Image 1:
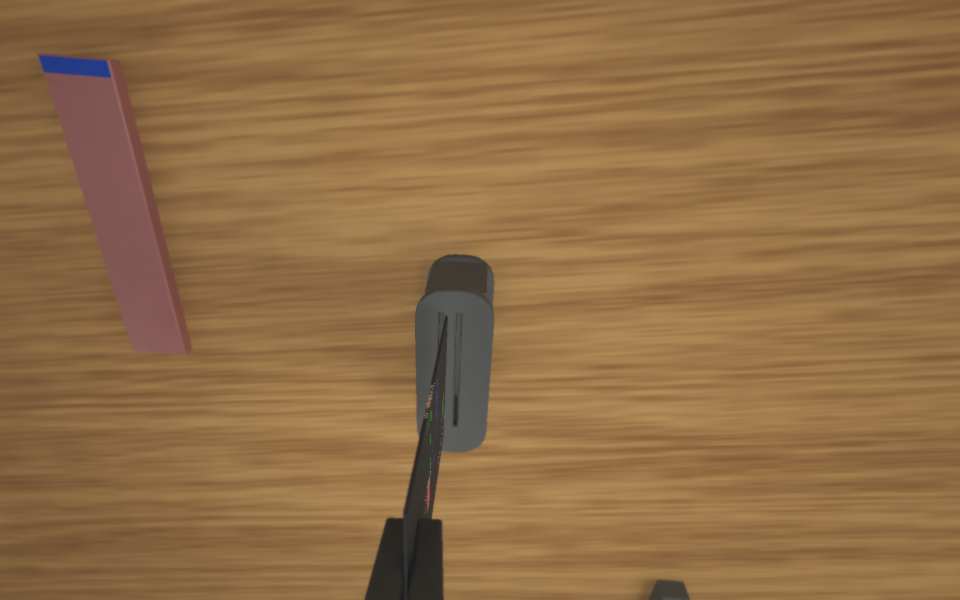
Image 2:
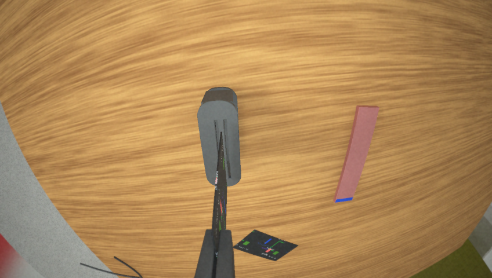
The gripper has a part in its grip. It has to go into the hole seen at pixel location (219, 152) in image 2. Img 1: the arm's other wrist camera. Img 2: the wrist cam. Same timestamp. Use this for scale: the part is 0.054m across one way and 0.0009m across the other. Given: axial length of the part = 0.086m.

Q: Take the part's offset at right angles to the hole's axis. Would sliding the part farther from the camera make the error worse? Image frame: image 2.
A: Yes
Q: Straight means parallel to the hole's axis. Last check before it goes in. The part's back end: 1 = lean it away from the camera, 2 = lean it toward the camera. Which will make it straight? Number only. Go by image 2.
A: 2
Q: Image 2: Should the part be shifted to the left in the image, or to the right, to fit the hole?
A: It should be shifted to the left.
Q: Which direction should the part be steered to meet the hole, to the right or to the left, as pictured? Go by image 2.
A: It should be steered to the left.
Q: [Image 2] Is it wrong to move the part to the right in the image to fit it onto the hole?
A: Yes
